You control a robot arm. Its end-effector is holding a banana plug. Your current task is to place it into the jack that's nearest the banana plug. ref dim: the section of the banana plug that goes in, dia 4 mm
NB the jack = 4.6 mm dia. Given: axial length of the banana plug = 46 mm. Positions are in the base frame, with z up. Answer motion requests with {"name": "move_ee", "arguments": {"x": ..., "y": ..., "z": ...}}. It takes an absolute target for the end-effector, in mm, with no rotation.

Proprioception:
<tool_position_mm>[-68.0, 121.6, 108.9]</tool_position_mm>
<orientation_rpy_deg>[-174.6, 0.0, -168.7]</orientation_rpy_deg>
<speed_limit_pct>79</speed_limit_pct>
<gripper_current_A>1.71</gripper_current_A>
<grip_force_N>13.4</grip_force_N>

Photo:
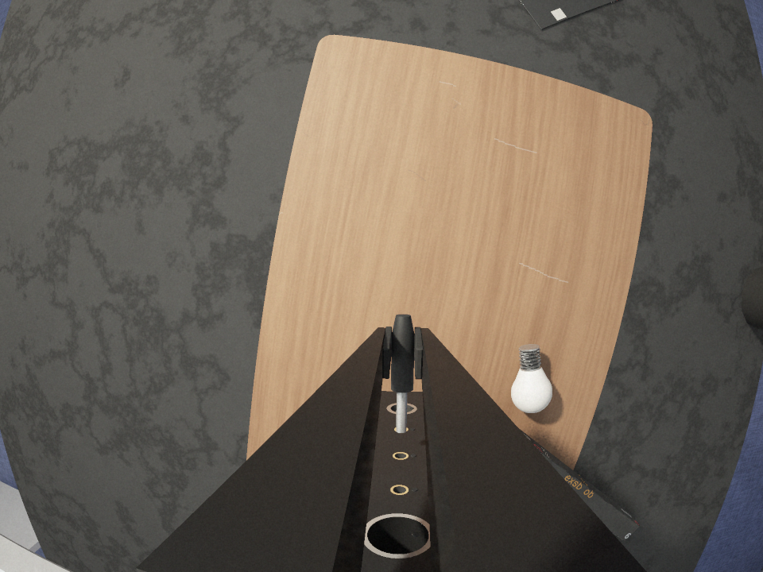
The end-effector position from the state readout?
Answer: [-68.0, 121.6, 108.9]
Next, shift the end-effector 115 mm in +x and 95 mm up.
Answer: {"name": "move_ee", "arguments": {"x": 47.0, "y": 121.6, "z": 203.9}}
